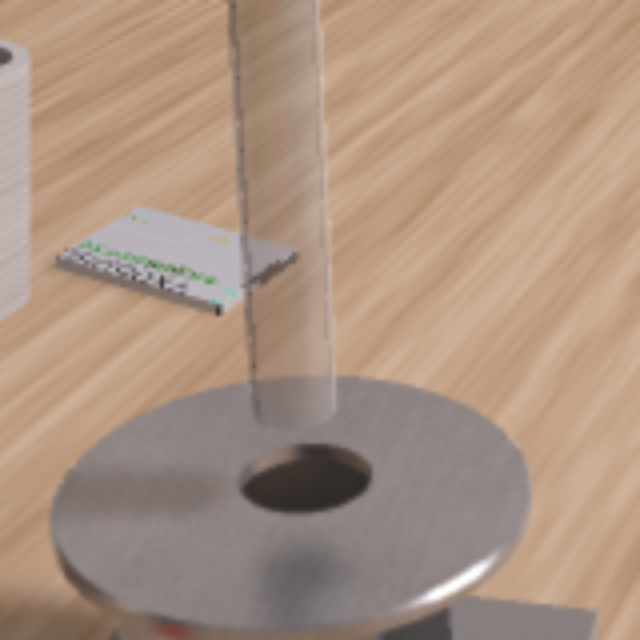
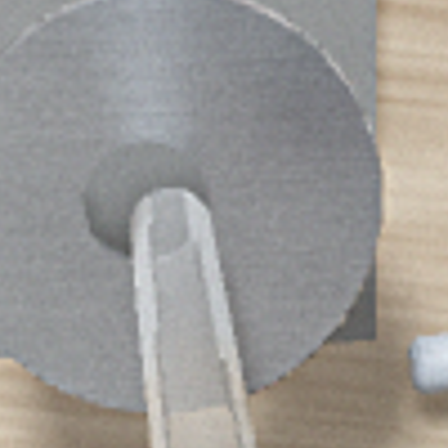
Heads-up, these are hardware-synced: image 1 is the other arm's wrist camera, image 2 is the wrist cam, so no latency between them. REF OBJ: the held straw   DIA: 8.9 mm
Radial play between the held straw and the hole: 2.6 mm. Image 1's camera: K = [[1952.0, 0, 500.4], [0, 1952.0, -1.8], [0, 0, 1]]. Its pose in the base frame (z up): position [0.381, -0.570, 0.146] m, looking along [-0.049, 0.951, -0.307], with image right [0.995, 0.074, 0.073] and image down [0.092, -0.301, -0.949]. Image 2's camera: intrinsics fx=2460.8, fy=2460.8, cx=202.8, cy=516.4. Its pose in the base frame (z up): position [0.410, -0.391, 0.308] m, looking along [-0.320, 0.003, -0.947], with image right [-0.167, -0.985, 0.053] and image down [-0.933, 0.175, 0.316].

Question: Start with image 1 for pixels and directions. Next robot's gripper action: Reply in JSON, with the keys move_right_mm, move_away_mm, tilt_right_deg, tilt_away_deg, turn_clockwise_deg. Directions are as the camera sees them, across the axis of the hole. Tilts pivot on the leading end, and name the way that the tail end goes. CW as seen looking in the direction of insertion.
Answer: {"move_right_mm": 0.9, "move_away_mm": 2.2, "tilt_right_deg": 0, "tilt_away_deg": 0, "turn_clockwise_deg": 0}
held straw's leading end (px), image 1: (293, 408)
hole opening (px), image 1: (305, 477)
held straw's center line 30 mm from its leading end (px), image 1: (280, 137)
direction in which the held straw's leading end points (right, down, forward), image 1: [0.01, 0.96, 0.29]
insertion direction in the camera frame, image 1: [0.01, 0.96, 0.29]
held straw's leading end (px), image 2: (170, 227)
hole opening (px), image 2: (146, 203)
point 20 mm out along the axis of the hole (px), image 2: (152, 256)
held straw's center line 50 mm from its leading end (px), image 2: (194, 386)
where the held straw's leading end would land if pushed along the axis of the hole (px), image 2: (166, 203)
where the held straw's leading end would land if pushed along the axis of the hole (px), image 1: (297, 489)

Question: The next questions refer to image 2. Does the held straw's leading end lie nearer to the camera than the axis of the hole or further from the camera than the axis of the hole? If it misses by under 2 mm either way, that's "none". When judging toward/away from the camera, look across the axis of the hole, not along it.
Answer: none

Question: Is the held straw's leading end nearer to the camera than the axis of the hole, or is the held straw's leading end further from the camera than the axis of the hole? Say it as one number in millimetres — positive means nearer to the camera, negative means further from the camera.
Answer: -0.4
